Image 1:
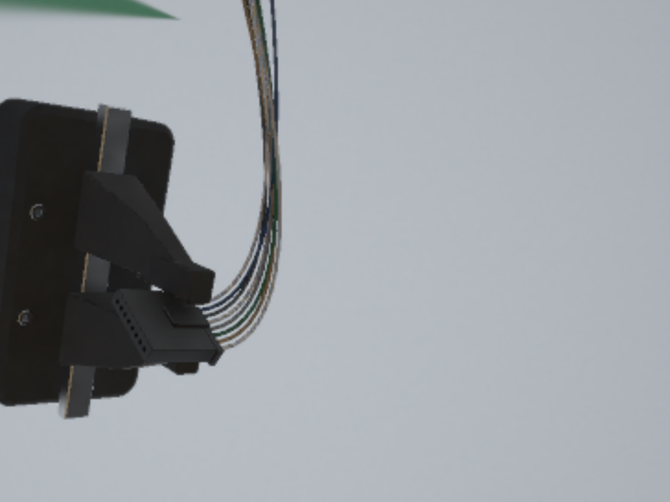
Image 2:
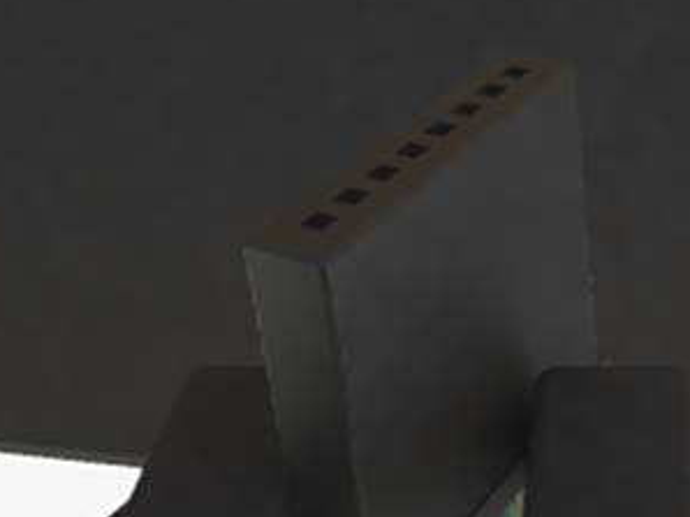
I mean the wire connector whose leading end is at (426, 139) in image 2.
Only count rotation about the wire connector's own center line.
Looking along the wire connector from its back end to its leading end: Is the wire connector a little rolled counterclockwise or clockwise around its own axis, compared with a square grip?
Counterclockwise

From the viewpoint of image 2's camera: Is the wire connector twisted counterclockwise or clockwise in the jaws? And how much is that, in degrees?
27° clockwise

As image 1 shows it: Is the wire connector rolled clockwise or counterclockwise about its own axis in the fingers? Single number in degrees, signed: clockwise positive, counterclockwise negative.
27

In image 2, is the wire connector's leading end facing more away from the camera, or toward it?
Toward

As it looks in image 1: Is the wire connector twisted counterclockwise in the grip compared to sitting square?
No
